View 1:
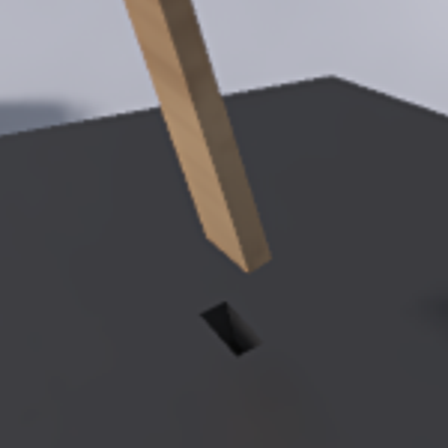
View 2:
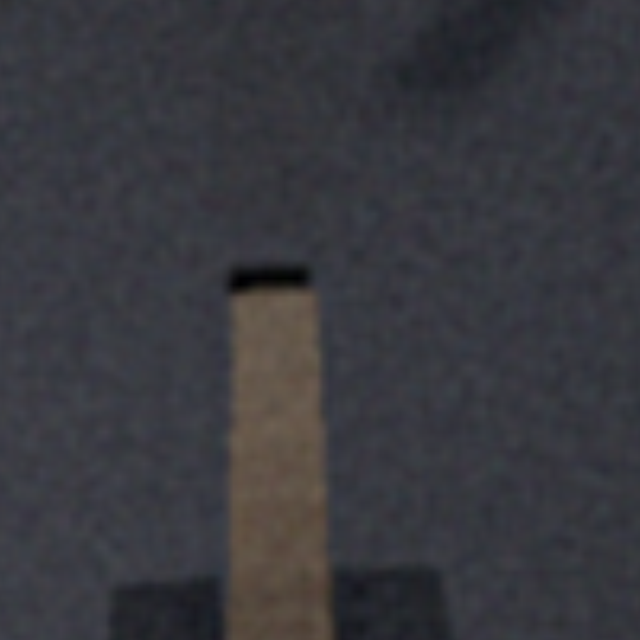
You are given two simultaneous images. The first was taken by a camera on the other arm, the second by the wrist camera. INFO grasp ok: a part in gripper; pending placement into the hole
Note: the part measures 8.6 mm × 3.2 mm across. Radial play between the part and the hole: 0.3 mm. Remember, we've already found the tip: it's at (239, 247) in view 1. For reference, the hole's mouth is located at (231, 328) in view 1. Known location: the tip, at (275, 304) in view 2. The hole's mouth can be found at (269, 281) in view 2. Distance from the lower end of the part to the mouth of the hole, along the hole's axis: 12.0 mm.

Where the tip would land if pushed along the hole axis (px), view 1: (254, 319)
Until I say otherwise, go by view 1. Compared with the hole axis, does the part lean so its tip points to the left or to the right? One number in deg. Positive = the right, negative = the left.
4.4
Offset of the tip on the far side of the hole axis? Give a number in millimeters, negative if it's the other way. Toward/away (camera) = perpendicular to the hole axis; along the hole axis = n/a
0.6
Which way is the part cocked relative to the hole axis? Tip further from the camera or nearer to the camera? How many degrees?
1.3° further
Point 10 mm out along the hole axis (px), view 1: (217, 269)
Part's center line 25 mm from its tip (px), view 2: (277, 438)
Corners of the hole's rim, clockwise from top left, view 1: (199, 314), (225, 300), (264, 343), (237, 357)
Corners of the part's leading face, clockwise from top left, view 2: (234, 293), (315, 289), (316, 315), (236, 319)
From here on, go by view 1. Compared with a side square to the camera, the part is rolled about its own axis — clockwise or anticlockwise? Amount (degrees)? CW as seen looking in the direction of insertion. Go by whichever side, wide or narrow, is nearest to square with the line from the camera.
22.5° anticlockwise
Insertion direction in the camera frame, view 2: [-0.01, -0.54, 0.84]
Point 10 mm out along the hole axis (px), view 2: (270, 321)
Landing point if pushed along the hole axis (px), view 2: (273, 257)
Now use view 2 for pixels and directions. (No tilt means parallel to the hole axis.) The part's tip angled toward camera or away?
toward
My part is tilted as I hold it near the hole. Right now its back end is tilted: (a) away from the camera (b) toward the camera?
a
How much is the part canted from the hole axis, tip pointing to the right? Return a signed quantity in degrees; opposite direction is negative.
0.6
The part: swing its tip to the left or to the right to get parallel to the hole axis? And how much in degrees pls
0.6° left
